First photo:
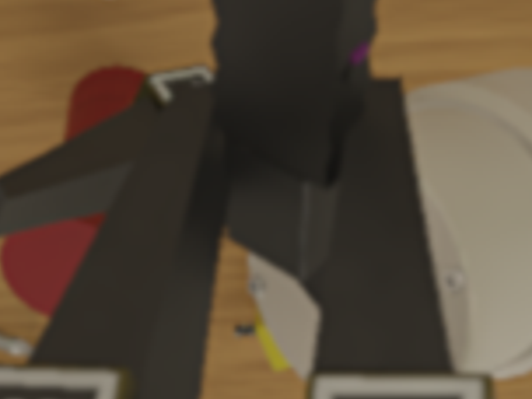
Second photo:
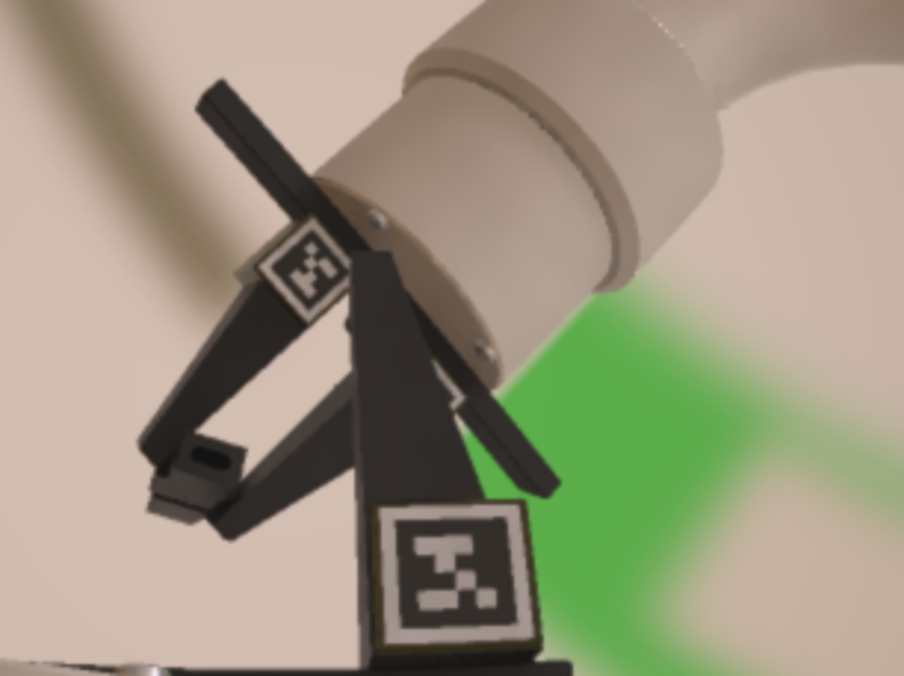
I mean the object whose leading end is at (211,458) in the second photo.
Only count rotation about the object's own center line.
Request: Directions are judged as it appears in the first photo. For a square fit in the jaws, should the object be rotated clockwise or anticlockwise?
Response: anticlockwise

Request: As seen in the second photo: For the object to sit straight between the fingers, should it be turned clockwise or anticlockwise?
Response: clockwise

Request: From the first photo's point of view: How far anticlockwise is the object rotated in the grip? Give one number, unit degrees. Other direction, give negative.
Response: -28
